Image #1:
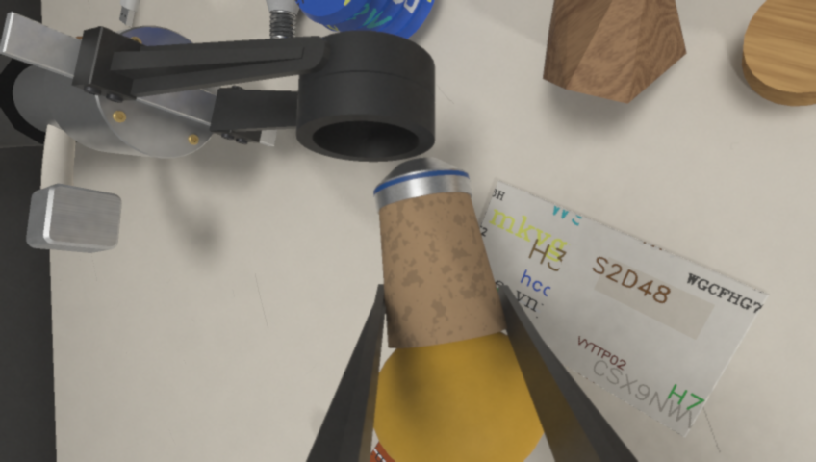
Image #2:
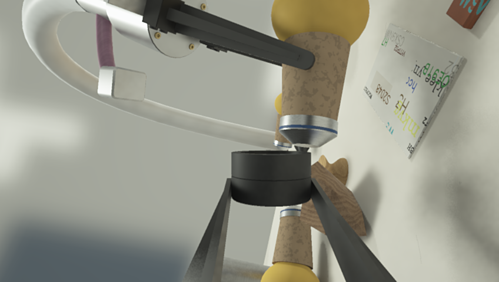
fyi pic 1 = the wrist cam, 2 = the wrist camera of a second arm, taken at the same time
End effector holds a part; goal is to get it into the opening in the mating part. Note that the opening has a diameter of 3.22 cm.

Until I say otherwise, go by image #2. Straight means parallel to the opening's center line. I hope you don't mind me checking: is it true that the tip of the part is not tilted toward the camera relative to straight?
No
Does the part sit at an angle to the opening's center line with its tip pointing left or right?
Left
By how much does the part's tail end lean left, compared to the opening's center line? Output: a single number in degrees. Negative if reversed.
-6
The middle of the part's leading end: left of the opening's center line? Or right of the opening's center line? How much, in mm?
Right, 18.8 mm
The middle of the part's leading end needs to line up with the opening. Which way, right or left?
Left
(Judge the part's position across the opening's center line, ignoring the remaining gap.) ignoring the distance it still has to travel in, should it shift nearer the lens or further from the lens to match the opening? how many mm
nearer the lens, 7.9 mm
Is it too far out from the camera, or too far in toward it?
Too far out from the camera, 7.9 mm.
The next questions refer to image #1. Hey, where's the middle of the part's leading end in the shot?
(417, 164)
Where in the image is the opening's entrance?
(366, 141)
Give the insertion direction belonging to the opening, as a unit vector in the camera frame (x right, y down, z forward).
[0.01, -0.99, 0.16]
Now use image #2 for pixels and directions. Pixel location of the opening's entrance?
(270, 152)
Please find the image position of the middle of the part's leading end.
(306, 145)
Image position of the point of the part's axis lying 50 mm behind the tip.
(314, 57)
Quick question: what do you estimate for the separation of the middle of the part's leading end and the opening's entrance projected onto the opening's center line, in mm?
3.2 mm
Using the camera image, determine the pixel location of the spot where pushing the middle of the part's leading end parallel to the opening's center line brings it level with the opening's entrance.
(306, 151)
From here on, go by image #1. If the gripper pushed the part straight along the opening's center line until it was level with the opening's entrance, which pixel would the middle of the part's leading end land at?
(417, 155)
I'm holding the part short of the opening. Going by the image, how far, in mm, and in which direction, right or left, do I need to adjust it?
16.2 mm, left
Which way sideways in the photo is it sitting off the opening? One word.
right
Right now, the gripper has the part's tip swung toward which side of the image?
Left
